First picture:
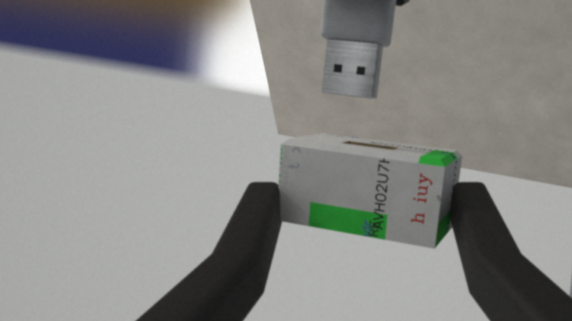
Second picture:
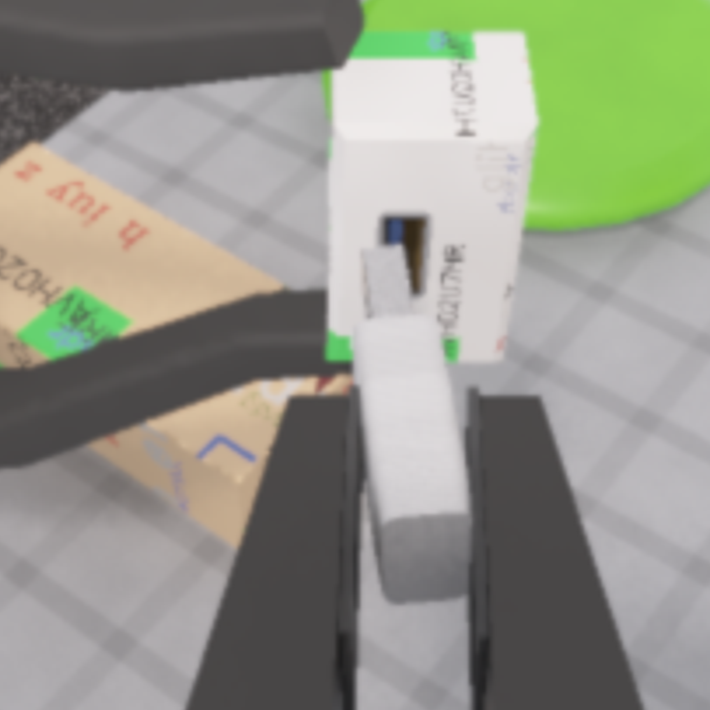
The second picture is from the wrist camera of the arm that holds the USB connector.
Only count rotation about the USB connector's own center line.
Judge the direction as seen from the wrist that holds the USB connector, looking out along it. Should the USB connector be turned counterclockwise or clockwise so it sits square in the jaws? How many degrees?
0.0°
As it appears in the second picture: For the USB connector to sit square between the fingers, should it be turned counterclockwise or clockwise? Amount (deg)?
0.0°
